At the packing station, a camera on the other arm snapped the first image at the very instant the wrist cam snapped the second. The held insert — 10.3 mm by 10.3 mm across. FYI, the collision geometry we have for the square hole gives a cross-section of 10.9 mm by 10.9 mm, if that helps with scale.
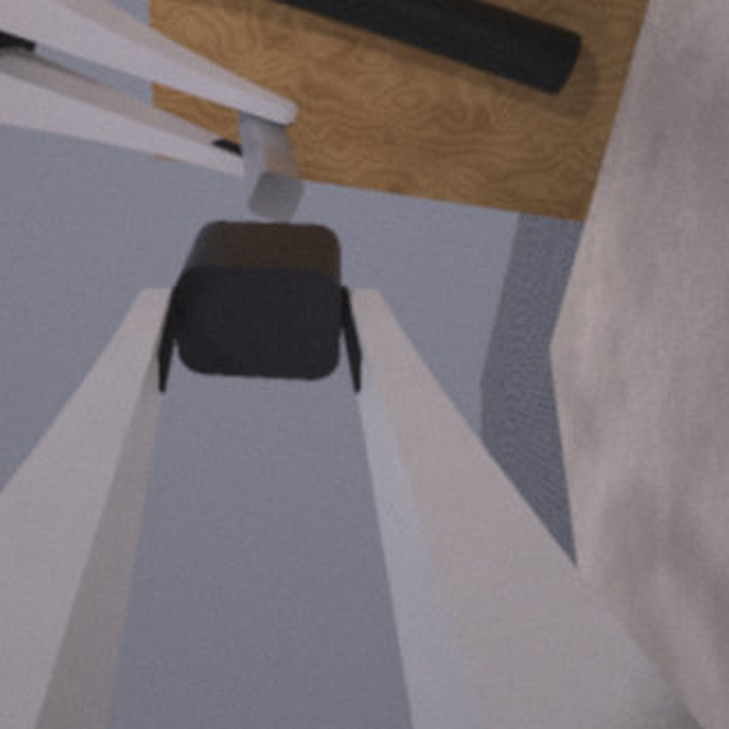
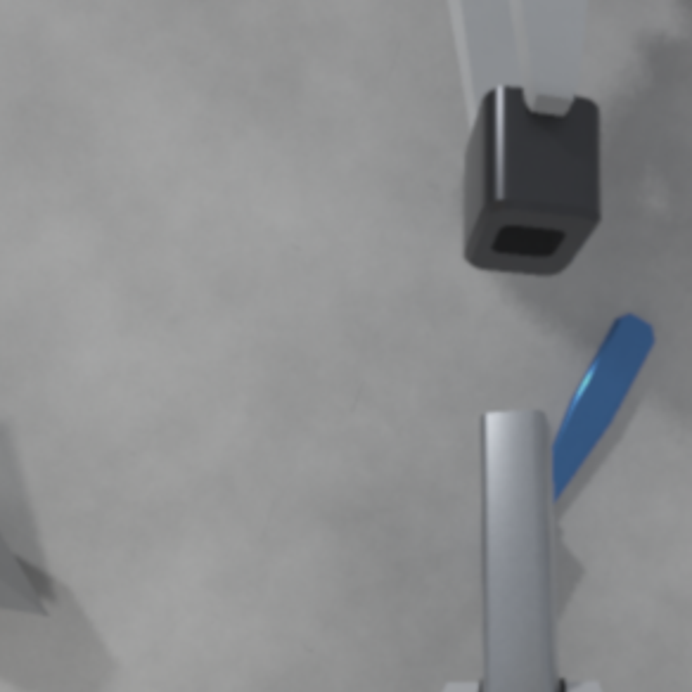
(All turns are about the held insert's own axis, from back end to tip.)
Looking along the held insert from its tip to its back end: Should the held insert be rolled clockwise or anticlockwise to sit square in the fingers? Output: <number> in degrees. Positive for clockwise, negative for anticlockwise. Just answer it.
-9
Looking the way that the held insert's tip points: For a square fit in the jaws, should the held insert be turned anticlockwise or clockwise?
clockwise
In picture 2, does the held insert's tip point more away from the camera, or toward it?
away
